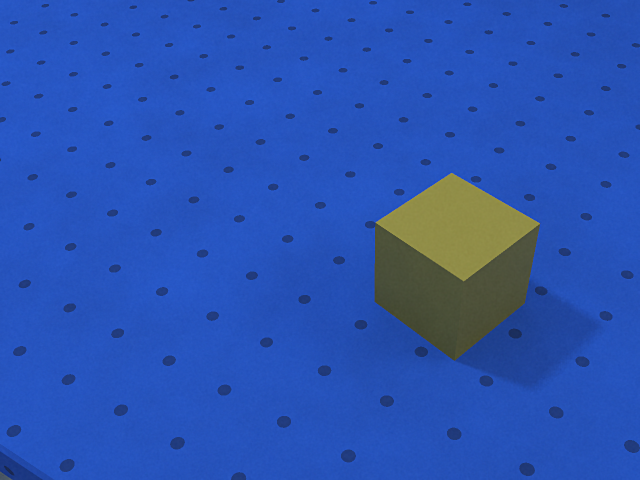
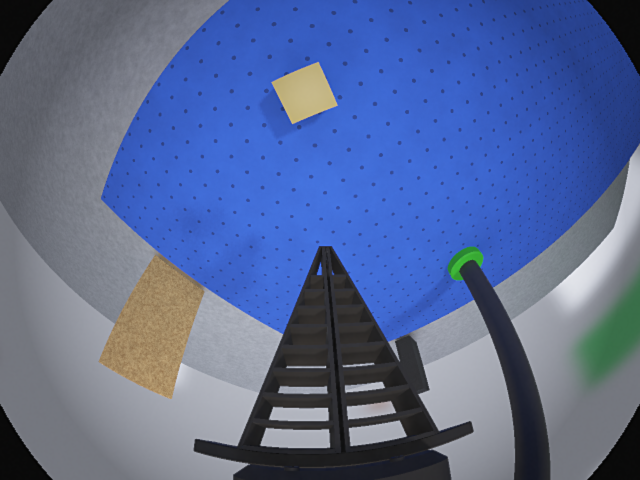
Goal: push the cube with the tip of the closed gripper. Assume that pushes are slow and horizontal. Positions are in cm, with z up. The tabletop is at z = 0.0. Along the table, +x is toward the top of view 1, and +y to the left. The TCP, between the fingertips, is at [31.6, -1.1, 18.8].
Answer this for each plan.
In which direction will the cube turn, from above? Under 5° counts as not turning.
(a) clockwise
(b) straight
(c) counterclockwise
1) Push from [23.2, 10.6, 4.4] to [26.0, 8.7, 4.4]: b
